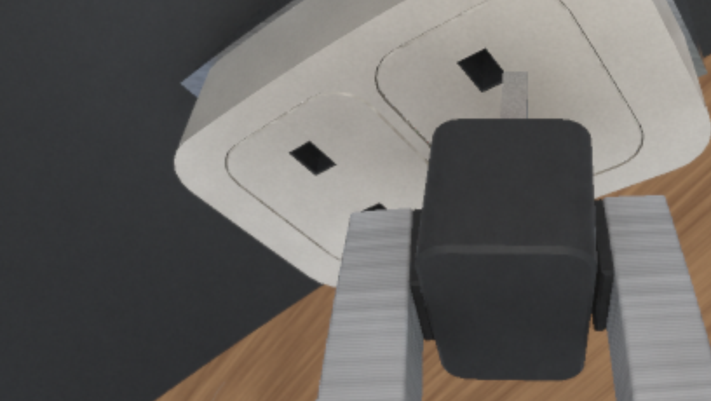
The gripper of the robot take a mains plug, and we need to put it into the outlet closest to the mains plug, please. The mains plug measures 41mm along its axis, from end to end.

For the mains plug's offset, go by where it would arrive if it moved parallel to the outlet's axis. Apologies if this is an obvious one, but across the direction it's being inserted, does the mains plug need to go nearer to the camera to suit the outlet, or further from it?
nearer

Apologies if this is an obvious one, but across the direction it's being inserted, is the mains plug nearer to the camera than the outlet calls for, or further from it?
further

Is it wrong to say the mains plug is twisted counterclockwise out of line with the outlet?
Yes

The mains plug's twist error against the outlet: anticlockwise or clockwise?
The twist error is clockwise.

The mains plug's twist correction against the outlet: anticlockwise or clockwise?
The twist correction is anticlockwise.

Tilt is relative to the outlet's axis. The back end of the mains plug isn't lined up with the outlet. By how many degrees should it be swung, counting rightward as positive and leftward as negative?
+3°

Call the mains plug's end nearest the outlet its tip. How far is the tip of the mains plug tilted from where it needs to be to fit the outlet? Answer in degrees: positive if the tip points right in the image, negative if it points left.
+3°

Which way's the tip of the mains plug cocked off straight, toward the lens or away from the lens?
Toward

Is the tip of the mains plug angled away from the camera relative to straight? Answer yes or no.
no
